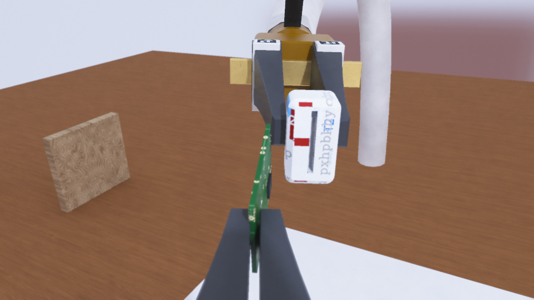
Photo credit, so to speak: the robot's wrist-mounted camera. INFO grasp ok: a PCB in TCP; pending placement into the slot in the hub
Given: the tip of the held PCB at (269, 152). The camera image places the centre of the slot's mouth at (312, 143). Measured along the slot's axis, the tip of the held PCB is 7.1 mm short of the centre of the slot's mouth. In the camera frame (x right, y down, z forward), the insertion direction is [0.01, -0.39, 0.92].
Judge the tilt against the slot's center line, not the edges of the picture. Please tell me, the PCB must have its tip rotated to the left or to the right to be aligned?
To the left.

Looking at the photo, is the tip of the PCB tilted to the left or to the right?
To the right.

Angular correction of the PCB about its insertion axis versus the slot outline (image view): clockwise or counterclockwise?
clockwise

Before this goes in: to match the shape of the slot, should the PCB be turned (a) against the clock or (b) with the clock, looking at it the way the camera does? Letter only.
b

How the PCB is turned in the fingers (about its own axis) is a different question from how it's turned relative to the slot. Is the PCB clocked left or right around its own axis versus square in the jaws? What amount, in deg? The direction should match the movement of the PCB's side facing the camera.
3 deg left

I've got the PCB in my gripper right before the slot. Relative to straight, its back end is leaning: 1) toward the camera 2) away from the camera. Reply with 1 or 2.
2

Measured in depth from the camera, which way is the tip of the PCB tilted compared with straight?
Toward the camera
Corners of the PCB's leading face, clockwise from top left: (266, 123), (270, 123), (271, 179), (267, 179)
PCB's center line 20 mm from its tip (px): (263, 185)
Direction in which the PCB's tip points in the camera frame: [0.11, -0.55, 0.83]
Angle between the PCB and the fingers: 15 deg
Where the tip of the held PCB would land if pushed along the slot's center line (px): (269, 145)
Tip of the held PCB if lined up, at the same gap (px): (314, 149)
